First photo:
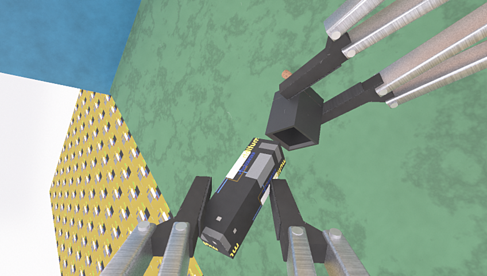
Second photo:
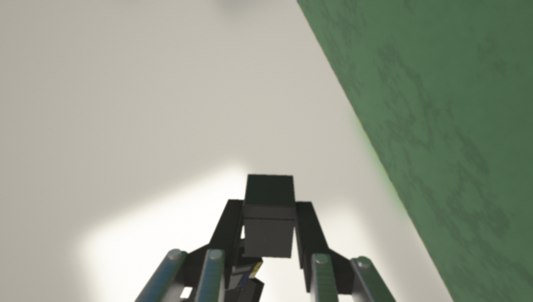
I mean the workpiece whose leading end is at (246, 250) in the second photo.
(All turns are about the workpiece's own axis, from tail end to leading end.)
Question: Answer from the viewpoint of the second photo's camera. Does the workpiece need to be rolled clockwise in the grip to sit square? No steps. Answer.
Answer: No
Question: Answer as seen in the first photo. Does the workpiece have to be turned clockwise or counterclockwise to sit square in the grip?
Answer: Clockwise
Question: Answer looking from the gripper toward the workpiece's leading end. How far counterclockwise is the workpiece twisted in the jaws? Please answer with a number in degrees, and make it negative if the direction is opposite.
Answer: 21.8
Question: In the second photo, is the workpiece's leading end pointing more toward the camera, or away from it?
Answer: Toward
